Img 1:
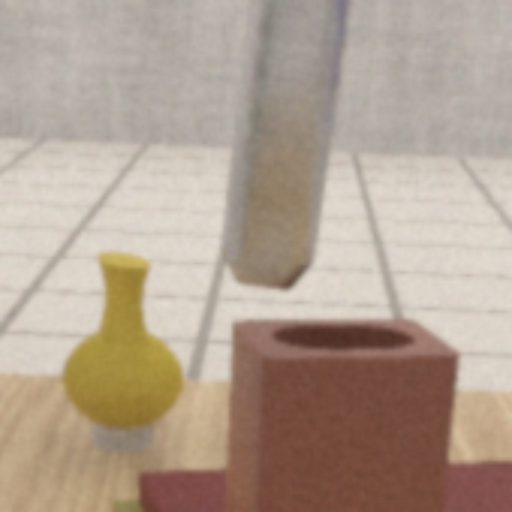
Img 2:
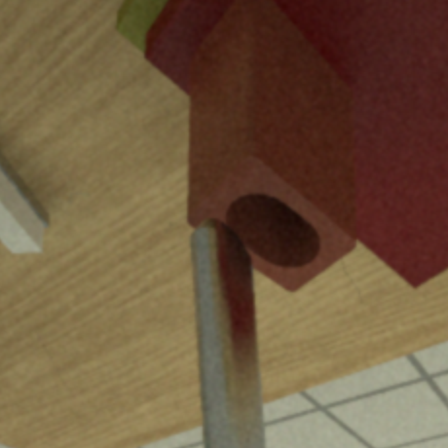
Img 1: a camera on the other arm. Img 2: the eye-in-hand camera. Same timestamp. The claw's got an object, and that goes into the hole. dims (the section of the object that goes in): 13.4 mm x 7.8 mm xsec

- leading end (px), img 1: [263, 285]
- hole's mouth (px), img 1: [343, 337]
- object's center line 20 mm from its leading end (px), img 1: [283, 135]
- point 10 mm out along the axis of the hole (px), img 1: [348, 267]
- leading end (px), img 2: [220, 232]
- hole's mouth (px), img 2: [274, 233]
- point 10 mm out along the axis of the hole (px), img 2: [274, 275]
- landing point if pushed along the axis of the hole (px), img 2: [221, 198]
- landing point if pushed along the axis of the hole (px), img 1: [260, 339]
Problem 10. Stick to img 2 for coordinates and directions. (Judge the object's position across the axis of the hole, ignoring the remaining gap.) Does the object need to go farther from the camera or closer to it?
Farther from the camera, by 6.5 mm.
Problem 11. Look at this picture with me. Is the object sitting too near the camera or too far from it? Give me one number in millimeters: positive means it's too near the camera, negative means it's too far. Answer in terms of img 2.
+6.5 mm
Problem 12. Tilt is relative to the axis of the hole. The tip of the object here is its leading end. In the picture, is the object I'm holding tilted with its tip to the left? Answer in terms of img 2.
Yes
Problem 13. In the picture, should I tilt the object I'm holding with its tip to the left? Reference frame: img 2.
No
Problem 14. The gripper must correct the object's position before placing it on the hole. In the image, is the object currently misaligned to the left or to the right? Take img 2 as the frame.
To the left
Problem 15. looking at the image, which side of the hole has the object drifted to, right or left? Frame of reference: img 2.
left
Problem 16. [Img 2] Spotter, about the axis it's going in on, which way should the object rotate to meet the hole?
Counterclockwise
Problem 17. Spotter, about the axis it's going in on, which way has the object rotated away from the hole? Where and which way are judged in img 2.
Clockwise
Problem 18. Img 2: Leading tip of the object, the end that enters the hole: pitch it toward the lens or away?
Away
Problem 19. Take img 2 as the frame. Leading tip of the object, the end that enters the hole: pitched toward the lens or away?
Toward the lens
